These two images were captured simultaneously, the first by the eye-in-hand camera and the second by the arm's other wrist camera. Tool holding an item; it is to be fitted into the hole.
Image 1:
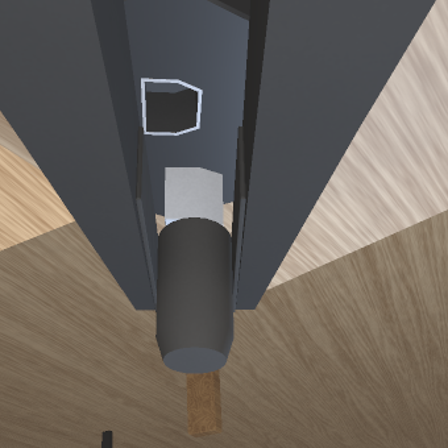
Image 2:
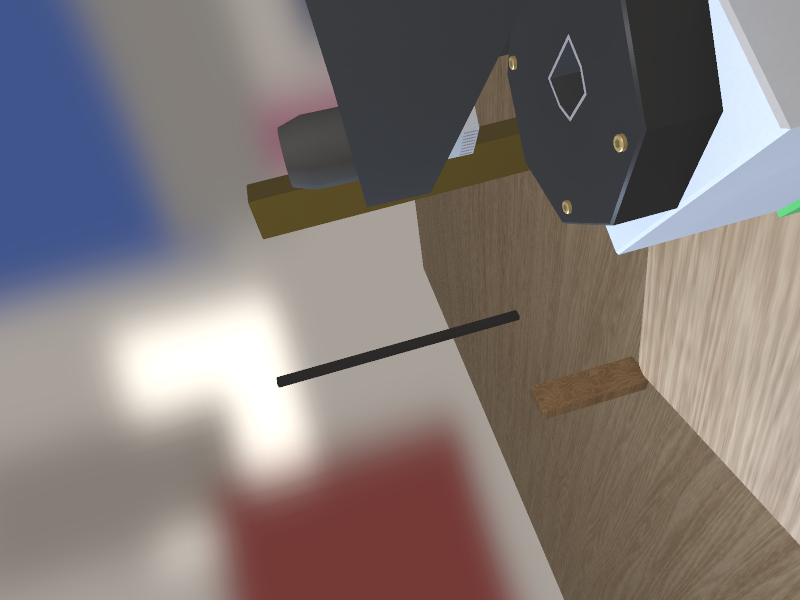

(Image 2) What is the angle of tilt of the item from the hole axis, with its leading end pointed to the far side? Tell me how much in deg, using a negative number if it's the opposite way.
-1

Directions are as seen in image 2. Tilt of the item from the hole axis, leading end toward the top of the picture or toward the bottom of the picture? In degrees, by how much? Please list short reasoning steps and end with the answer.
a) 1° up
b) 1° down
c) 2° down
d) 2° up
Leading end at (469, 118)
30 mm back along its center line: (354, 143)
If it were straight, that would be at (355, 146)
The difference has a component of 3.4 px toward the top of the picture
At about 4.15 px/mm, that's 3.4 / 4.15 = 0.8 mm
Its back end leans asin(0.8 / 30) = 2° that way, so its leading end points toward the bottom of the picture
Answer: c

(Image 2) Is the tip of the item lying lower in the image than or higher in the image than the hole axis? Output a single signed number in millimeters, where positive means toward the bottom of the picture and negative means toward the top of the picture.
2.7

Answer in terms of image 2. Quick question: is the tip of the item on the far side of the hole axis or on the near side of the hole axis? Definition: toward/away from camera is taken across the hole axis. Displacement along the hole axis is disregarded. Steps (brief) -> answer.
Image 2: leading end at (469, 118), hole at (567, 82)
Image 1: leading end at (194, 189), hole at (171, 108)
Let g be the gap along the axis, d the offset away from image 2's camera, and s the offset downward in image 2
s ≈ 2.7 mm
In image 2 it looks 24.7 mm out along the axis: 0.9 g + 0.43 d = 24.7
In image 1 it looks 5.4 mm across the axis (right is positive): -0.51 d + 0.86 s = 5.4
Solving: g = 30.3 mm, d = -6.0 mm
Answer: near side

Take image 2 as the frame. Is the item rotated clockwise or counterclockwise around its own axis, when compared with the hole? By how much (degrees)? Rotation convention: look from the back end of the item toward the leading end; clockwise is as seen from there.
counterclockwise, 4°

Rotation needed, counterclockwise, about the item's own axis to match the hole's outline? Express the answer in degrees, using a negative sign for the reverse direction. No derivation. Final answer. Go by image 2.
-4
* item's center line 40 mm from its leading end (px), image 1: (194, 331)
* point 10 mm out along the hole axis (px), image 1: (172, 137)
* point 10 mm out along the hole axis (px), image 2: (532, 91)
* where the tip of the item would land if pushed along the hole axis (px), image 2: (579, 90)
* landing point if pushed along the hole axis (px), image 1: (191, 97)

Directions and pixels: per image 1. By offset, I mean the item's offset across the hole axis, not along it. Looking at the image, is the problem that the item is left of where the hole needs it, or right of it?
It's right of it.

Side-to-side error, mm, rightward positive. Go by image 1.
5.5 mm

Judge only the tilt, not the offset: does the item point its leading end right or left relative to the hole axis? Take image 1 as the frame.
right

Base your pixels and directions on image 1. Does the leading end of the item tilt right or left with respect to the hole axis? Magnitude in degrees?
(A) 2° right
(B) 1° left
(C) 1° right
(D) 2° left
A
